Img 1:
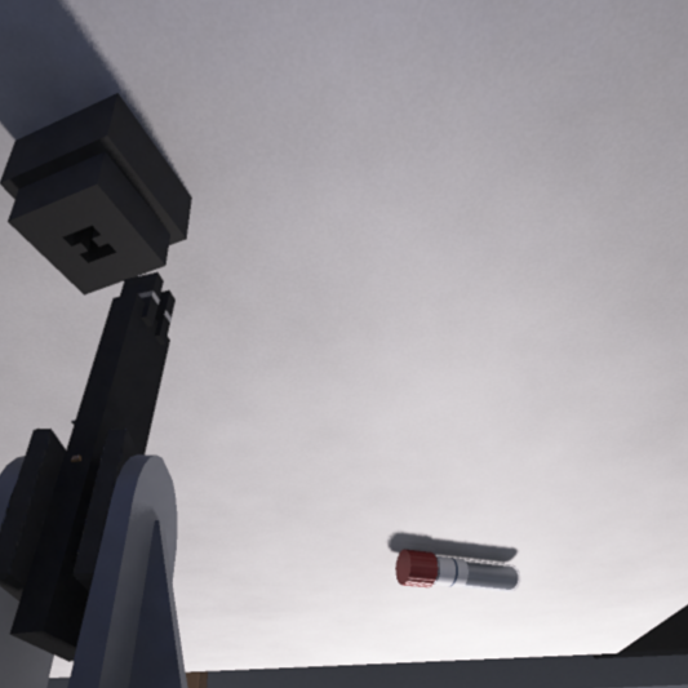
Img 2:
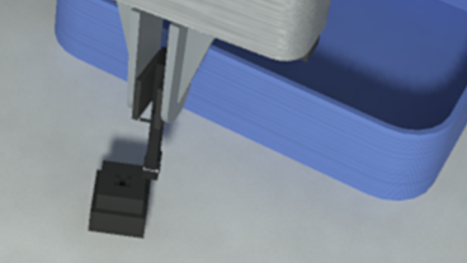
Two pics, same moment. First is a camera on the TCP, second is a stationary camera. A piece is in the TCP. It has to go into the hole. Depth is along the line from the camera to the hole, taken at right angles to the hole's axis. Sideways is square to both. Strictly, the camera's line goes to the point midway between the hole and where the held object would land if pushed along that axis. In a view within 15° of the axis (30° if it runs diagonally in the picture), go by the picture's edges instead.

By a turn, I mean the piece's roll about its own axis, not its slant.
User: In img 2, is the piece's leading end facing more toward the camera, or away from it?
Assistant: away

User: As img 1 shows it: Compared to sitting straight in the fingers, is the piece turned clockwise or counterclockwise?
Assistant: counterclockwise

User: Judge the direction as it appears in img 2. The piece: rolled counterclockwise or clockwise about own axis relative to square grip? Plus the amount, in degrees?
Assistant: 14.9 degrees counterclockwise
